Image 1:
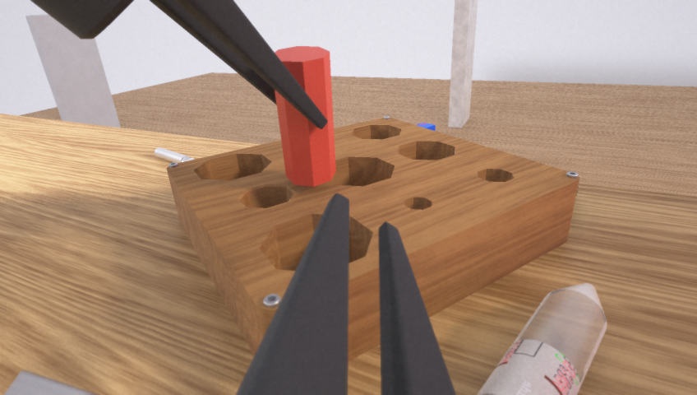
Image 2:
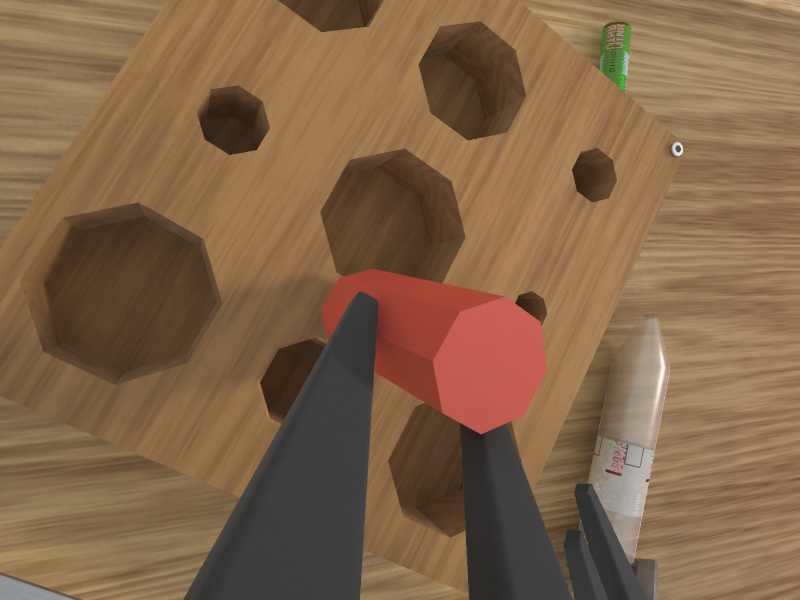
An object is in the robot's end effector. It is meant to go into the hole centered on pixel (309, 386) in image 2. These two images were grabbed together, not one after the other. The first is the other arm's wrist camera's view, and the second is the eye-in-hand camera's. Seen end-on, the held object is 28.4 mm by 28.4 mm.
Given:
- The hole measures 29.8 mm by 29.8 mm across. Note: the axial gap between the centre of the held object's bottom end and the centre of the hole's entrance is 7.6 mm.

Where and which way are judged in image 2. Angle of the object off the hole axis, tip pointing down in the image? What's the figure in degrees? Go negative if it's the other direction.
-5

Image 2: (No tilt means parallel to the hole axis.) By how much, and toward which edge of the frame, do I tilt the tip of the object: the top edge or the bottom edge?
5° toward the bottom edge

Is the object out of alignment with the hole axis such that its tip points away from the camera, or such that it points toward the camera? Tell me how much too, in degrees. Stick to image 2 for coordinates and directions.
8° toward

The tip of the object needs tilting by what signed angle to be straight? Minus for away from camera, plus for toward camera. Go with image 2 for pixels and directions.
-8°

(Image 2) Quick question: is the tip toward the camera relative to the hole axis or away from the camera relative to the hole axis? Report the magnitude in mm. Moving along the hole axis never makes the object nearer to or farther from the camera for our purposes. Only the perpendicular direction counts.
8.0 mm away

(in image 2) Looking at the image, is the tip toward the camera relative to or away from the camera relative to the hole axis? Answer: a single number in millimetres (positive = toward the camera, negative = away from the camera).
-8.0

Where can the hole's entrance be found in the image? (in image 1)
(266, 195)

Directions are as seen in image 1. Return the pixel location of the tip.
(311, 173)

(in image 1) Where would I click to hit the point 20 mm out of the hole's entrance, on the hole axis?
(262, 163)

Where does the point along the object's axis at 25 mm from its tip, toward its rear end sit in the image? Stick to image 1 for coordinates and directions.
(307, 136)

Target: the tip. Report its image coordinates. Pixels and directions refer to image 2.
(364, 314)

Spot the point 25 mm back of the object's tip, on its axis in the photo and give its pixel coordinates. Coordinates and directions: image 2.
(398, 328)

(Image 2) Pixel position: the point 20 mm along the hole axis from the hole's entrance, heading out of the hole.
(323, 395)

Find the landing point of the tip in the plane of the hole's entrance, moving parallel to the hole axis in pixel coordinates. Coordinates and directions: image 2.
(358, 314)

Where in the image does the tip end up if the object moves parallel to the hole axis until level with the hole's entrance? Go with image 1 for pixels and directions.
(312, 184)
